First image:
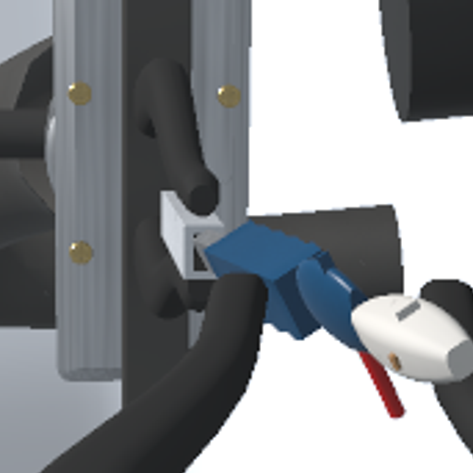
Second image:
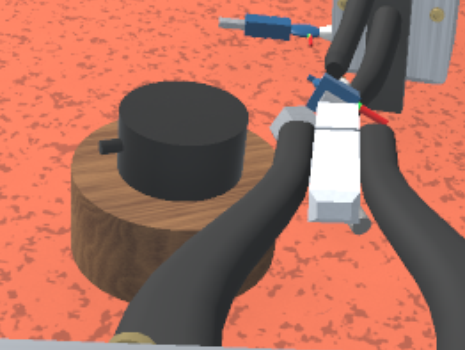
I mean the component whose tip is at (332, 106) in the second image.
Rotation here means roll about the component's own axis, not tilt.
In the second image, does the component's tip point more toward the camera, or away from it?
toward

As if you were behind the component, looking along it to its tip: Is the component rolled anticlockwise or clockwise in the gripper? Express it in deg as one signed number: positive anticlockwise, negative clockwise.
29

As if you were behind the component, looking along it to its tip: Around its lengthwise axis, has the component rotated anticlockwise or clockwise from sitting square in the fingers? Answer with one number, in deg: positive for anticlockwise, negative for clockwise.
29

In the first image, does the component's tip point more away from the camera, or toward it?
away
